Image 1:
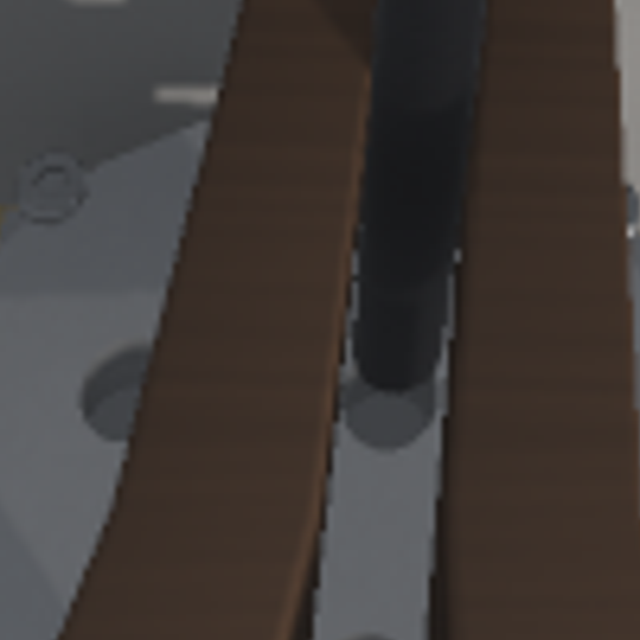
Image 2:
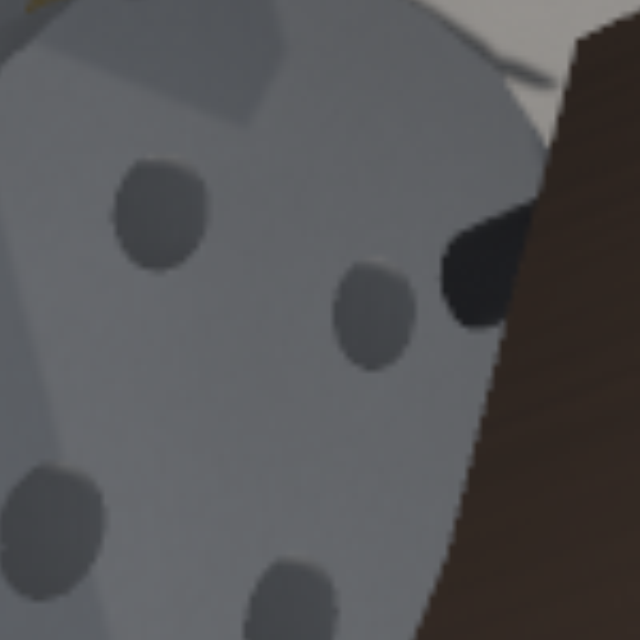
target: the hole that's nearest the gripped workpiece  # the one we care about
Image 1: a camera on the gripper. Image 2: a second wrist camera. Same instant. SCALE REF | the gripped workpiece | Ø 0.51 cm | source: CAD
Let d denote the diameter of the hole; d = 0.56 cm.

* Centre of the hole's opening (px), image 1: (389, 397)
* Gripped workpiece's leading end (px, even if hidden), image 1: (397, 349)
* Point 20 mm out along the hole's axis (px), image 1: (412, 256)
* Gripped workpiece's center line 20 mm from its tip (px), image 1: (414, 172)
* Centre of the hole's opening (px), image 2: (374, 312)
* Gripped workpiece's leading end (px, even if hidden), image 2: (468, 282)
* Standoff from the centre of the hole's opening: 7.1 mm
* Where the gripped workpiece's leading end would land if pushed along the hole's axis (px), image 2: (374, 312)
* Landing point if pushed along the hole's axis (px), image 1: (389, 397)
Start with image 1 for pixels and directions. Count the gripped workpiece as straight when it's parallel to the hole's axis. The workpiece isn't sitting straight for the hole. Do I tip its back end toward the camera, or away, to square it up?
Toward
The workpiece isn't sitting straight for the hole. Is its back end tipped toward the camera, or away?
Away
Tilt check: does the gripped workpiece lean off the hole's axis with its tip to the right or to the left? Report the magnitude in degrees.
2° right
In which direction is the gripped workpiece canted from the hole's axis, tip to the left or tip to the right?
Right
